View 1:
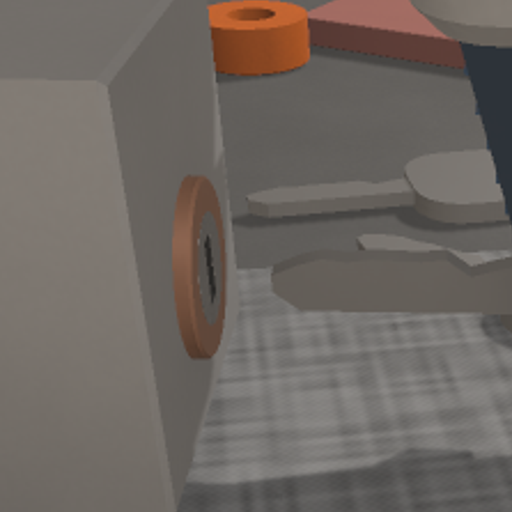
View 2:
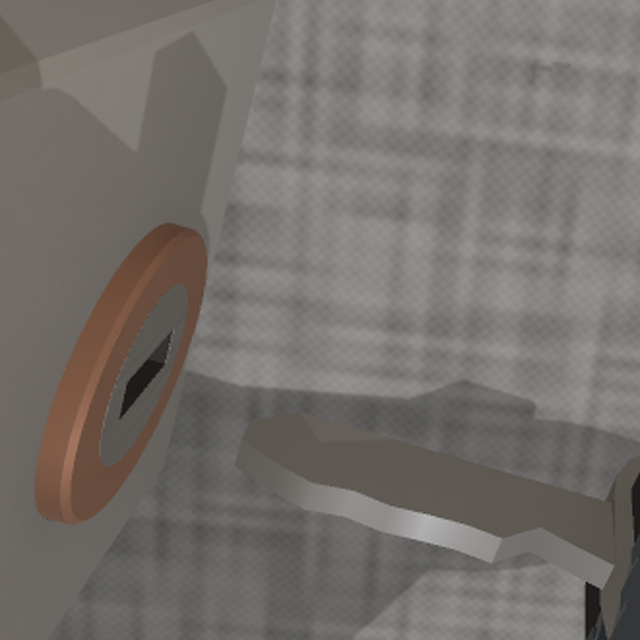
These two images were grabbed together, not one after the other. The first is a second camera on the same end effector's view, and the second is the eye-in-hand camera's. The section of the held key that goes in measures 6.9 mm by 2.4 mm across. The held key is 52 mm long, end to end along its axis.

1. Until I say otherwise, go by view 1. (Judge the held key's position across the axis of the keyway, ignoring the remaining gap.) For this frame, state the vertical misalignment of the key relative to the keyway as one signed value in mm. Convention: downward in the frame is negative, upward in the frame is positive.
-1.0 mm
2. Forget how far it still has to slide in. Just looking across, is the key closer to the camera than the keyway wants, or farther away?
closer
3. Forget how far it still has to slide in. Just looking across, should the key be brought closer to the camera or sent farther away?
farther away
